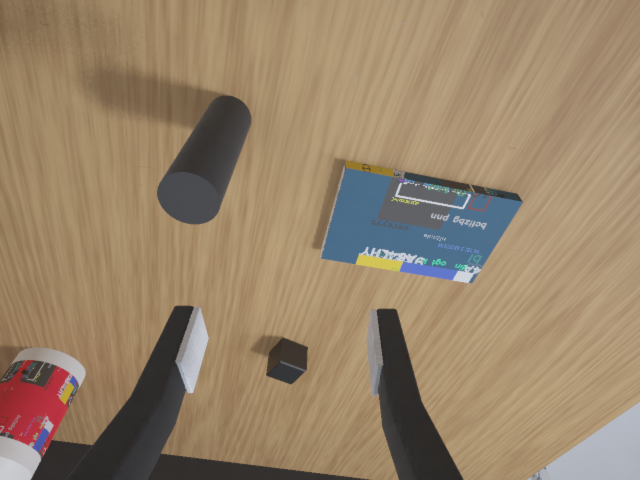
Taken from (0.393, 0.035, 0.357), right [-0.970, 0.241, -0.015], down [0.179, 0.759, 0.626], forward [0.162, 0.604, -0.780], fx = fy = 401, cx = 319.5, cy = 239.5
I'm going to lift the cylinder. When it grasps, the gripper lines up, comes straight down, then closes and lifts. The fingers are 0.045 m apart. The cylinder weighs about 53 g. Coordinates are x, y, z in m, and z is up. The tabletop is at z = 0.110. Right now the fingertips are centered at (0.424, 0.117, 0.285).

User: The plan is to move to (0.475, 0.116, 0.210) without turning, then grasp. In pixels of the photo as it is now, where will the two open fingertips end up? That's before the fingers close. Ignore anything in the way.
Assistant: (138, 204) and (240, 205)

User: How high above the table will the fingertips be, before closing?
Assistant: 0.100 m

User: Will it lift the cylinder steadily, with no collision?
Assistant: No.
